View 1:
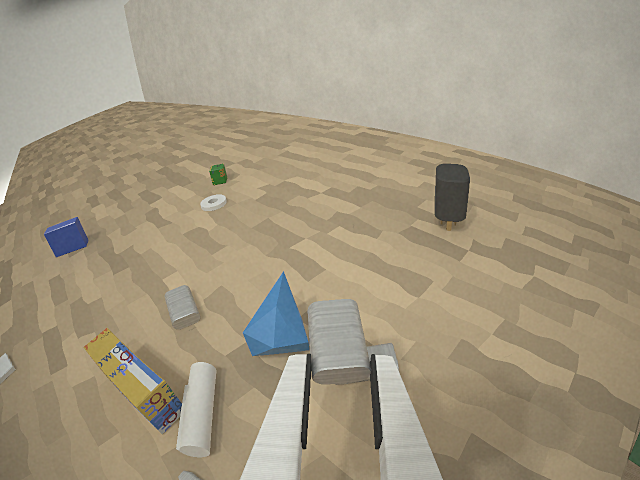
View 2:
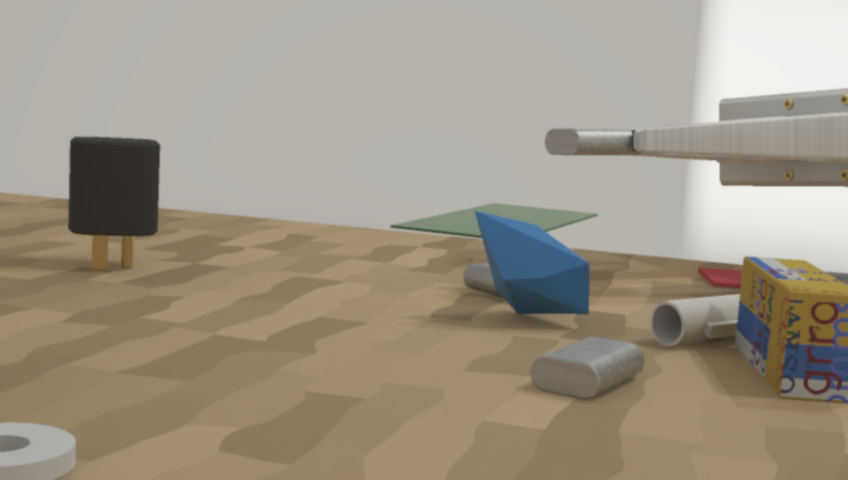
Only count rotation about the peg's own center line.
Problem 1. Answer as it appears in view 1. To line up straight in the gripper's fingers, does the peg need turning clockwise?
Yes
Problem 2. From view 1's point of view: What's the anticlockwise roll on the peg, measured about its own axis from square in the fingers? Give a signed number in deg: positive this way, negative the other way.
2
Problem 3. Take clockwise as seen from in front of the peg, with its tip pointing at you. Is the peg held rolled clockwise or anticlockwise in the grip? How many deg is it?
Clockwise, 2 degrees
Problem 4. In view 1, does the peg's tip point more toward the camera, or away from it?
Away
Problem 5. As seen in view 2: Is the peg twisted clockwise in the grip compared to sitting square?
Yes
